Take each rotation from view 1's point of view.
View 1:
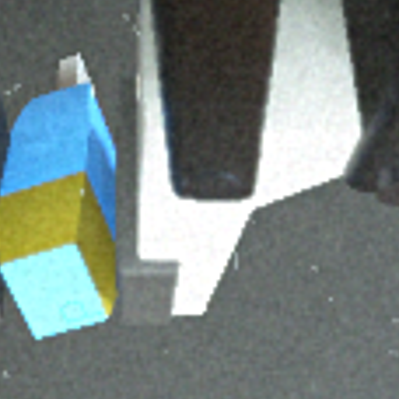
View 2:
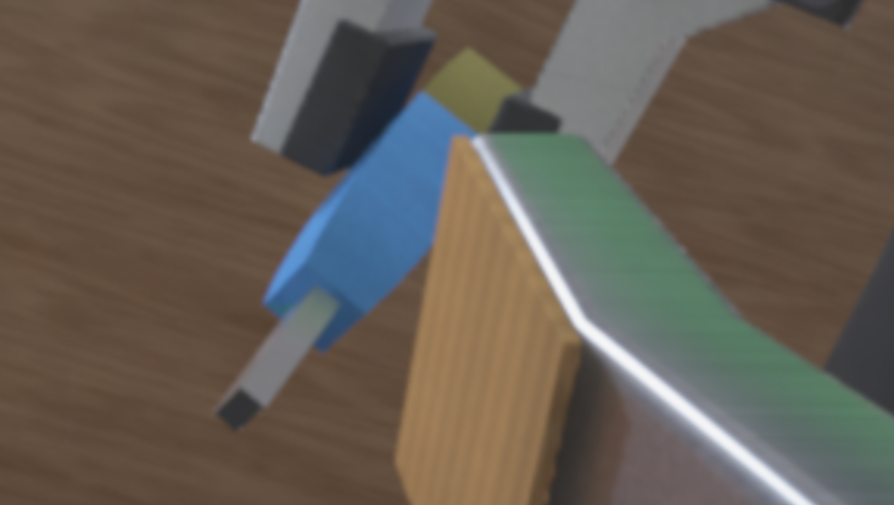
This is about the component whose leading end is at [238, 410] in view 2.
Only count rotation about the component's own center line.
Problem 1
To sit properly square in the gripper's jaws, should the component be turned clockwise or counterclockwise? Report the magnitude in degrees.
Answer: clockwise, 19.0°
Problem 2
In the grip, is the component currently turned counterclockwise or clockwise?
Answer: counterclockwise
